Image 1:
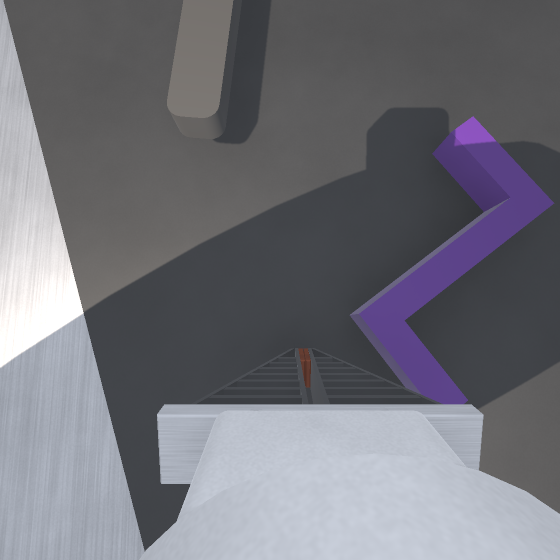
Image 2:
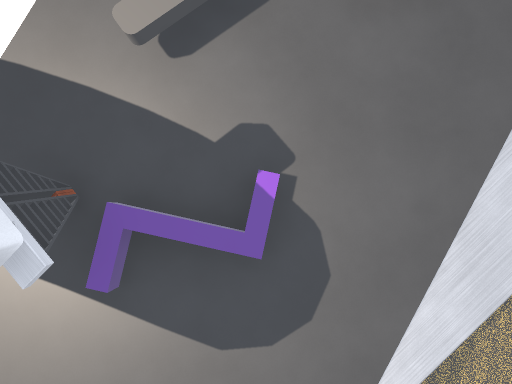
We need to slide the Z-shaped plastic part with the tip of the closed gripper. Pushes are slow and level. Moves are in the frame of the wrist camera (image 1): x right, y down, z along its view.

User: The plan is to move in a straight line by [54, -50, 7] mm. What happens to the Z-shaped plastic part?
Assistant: It slides, and turns clockwise by about 5° (seen from above).
